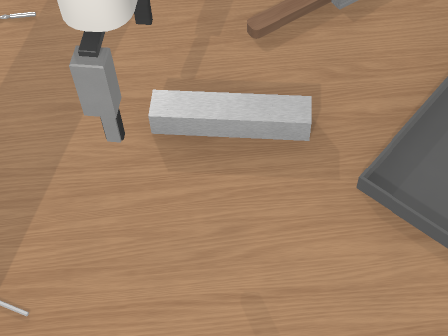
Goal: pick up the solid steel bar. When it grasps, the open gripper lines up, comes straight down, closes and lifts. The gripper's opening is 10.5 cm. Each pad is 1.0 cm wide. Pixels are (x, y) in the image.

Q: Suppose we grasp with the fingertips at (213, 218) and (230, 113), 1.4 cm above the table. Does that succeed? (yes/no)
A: no
